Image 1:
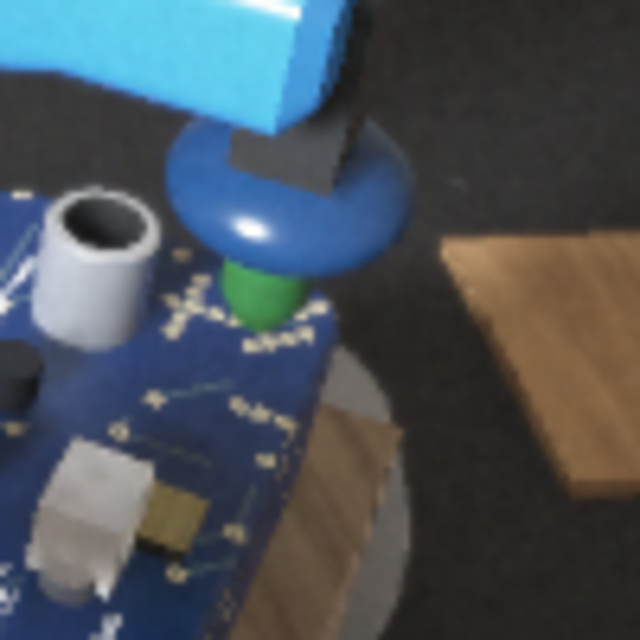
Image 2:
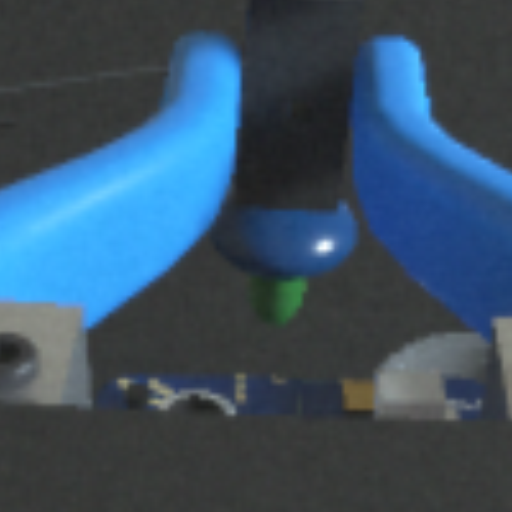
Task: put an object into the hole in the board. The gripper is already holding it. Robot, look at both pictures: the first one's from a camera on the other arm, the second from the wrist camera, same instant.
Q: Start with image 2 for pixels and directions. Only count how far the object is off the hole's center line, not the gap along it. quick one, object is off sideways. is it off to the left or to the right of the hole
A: to the right
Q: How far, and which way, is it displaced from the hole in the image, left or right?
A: 9.9 mm right
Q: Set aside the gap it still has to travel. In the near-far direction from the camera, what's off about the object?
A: It's too far from the camera.
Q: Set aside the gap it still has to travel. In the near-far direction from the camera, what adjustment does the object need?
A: Move it nearer the camera.
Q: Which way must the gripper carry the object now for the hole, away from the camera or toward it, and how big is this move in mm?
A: Toward the camera, 16.0 mm.
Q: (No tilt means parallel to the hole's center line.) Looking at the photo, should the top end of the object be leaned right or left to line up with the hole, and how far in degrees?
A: Left, 3°
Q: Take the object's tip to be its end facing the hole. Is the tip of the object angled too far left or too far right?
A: Too far left
